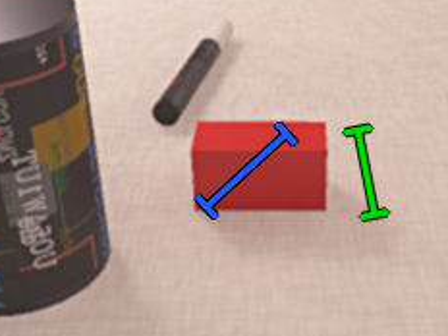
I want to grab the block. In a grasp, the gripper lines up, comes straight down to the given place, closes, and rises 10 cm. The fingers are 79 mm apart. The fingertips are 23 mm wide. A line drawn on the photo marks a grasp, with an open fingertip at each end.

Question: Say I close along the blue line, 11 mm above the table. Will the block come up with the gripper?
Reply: Yes
